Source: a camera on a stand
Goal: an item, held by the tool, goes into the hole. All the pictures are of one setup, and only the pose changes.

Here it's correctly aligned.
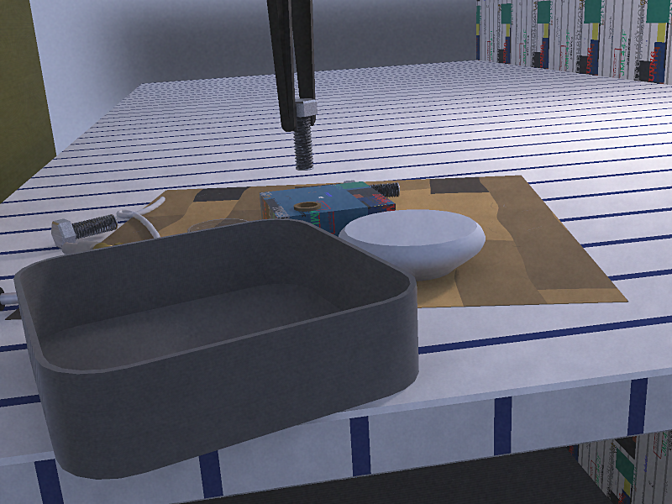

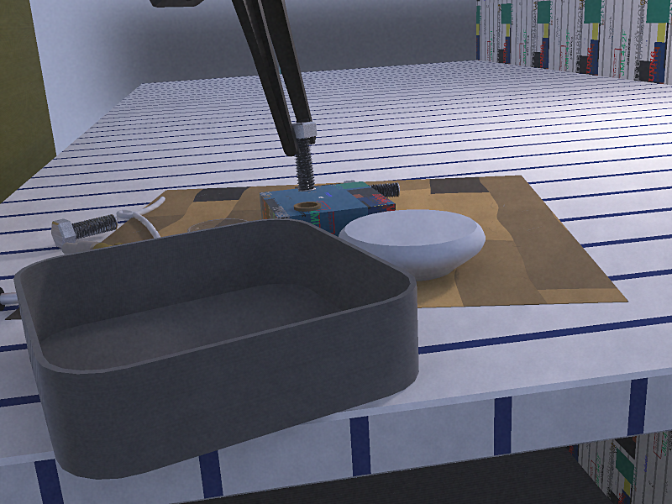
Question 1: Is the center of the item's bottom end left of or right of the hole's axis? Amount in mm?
0 mm
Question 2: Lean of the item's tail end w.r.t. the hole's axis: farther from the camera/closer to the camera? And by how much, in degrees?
farther, 6.0 degrees
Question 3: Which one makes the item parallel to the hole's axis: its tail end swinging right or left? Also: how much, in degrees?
right, 2.3 degrees
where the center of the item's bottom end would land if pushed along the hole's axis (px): (307, 203)

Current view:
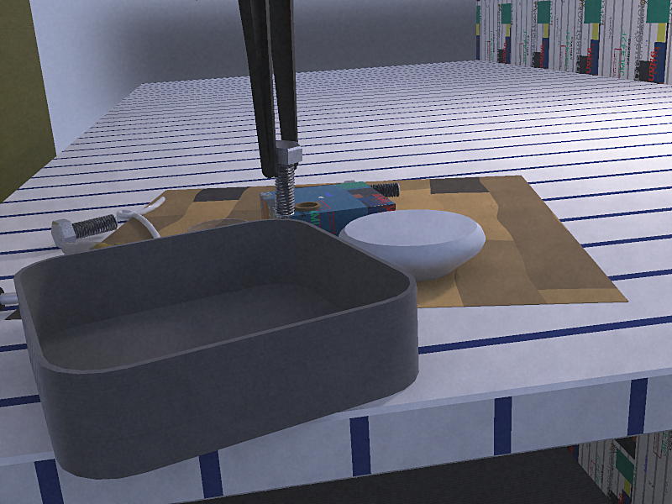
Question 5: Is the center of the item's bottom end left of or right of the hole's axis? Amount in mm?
left, 14 mm
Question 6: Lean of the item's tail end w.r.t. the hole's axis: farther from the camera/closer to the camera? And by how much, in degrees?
closer, 6.9 degrees
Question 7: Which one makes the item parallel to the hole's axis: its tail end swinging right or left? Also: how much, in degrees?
left, 4.3 degrees
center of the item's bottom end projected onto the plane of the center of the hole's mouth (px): (285, 217)

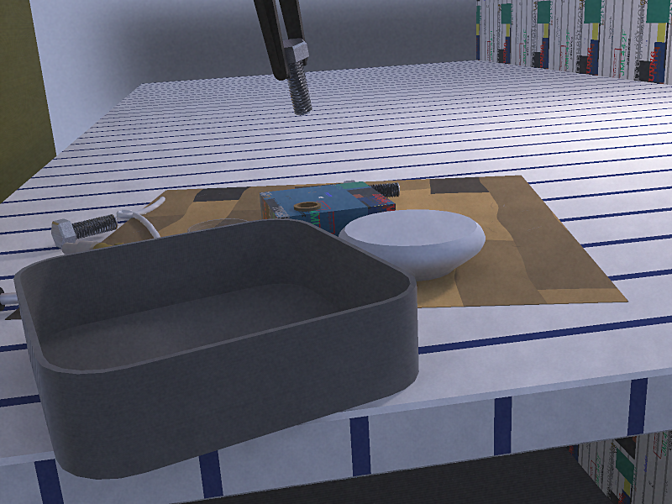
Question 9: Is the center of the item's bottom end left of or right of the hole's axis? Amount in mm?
right, 2 mm
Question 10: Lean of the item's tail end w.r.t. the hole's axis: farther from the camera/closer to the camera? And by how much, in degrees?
closer, 13.2 degrees
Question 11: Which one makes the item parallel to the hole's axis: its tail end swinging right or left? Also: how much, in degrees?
right, 7.8 degrees
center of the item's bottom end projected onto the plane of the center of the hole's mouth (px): (310, 204)

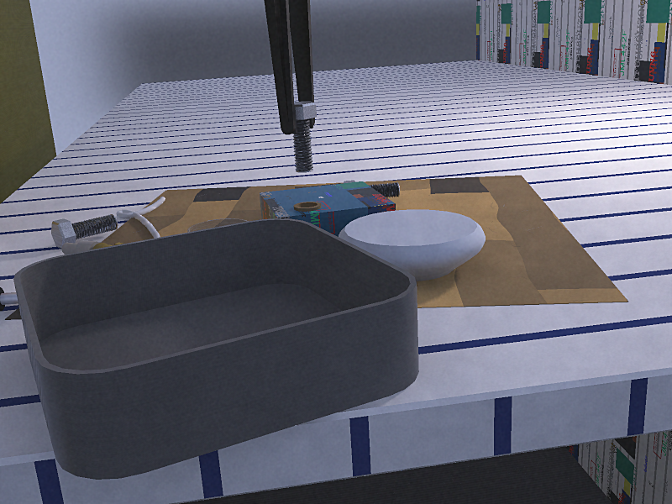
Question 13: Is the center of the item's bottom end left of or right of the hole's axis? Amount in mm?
0 mm
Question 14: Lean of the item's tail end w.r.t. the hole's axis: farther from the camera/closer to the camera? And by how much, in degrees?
closer, 0.4 degrees
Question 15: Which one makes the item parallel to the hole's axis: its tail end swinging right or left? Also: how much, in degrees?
right, 0.3 degrees
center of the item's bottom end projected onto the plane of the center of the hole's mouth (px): (306, 203)

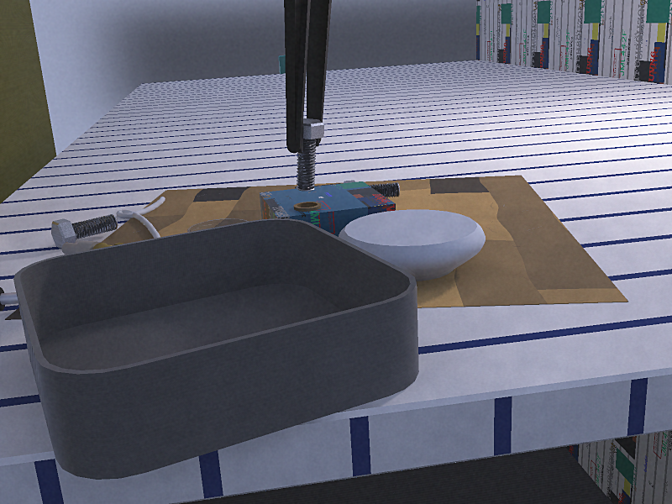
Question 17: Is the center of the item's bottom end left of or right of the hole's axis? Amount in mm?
left, 1 mm
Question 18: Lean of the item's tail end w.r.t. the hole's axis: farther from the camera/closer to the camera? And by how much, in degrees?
closer, 3.4 degrees
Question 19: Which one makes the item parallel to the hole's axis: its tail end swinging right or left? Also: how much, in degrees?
left, 5.6 degrees
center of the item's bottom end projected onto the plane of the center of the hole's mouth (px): (306, 206)

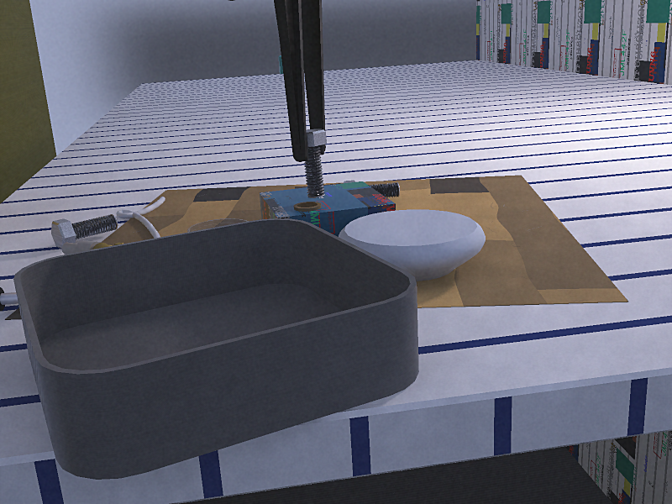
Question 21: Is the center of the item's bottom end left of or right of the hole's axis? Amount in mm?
right, 6 mm
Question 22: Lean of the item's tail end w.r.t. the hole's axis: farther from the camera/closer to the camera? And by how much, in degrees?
farther, 2.7 degrees
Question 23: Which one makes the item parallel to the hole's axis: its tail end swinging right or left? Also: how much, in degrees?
right, 2.0 degrees
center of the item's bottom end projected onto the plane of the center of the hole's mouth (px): (316, 200)

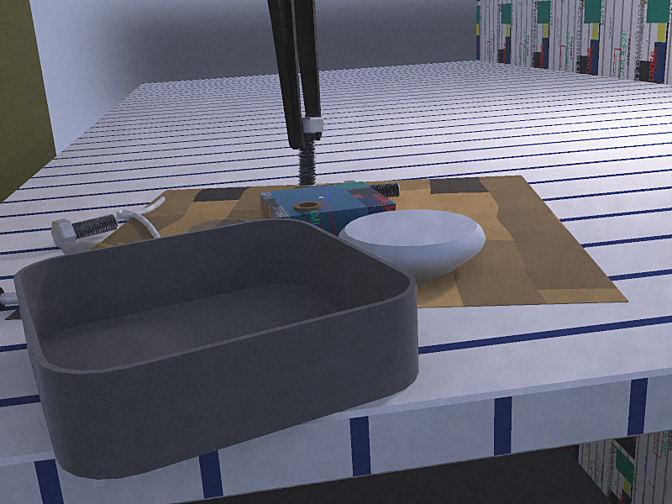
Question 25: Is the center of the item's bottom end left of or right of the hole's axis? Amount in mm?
right, 1 mm
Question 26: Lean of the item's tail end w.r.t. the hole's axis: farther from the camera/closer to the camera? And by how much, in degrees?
farther, 6.6 degrees
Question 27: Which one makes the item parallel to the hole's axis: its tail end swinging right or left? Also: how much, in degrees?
left, 3.5 degrees
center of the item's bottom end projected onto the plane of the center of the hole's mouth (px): (308, 204)
